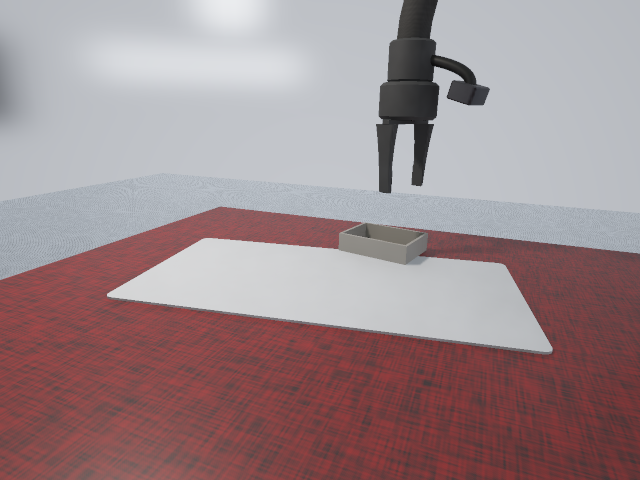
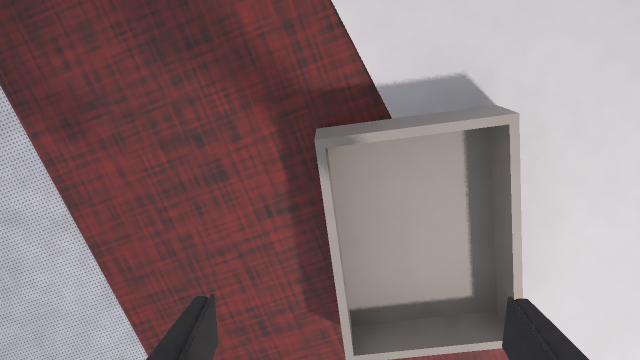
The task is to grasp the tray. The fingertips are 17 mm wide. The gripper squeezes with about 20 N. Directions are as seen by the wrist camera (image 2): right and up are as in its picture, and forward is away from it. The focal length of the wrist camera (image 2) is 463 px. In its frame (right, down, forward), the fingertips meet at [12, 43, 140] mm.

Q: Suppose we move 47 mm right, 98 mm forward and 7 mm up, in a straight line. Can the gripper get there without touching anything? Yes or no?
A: No

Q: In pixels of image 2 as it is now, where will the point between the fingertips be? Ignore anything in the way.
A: [434, 248]

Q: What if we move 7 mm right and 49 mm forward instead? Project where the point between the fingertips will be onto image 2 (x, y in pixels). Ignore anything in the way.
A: [366, 283]

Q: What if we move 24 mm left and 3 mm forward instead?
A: [280, 317]

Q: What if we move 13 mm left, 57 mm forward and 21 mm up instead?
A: [318, 230]
